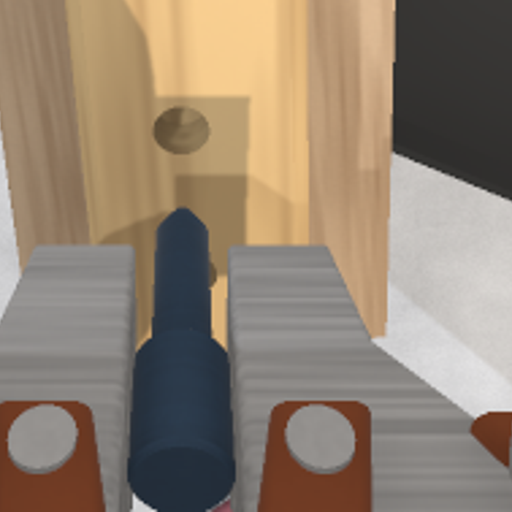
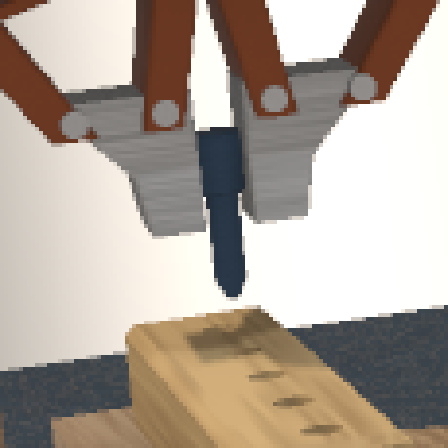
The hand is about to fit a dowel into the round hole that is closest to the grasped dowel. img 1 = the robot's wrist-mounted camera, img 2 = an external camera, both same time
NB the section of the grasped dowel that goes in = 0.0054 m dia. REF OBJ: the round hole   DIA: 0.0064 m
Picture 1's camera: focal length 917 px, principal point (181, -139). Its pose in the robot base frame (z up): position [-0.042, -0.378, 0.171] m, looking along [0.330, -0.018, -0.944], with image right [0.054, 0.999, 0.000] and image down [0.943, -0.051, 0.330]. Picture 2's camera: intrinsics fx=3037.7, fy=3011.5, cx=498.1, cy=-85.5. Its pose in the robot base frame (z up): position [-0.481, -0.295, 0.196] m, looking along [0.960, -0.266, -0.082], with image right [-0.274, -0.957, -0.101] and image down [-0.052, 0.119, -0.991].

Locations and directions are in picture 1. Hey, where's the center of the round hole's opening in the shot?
(181, 131)
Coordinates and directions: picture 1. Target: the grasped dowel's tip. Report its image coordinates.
(182, 213)
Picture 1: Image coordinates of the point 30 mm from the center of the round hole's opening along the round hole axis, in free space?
(181, 353)
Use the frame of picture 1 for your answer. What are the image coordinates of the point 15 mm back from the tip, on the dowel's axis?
(181, 329)
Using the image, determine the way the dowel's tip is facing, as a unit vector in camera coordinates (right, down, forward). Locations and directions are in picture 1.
[0.00, -0.33, 0.94]
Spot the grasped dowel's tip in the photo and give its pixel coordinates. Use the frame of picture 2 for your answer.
(233, 298)
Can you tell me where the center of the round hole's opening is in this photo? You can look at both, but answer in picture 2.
(242, 351)
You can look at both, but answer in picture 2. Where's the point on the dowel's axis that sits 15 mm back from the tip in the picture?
(223, 212)
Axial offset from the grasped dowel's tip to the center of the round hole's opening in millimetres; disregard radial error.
8.6 mm
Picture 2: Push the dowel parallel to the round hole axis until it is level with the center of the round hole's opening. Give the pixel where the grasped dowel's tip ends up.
(238, 347)
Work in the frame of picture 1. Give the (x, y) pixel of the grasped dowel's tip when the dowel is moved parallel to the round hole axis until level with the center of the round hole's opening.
(182, 161)
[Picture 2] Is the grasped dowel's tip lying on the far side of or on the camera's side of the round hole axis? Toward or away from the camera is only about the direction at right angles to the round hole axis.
Far side
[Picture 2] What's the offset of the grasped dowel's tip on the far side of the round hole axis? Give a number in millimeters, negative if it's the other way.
4.1
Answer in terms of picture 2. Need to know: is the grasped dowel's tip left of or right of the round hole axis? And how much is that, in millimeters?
0.6 mm left
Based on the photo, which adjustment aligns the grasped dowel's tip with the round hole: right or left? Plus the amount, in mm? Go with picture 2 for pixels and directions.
0.6 mm right
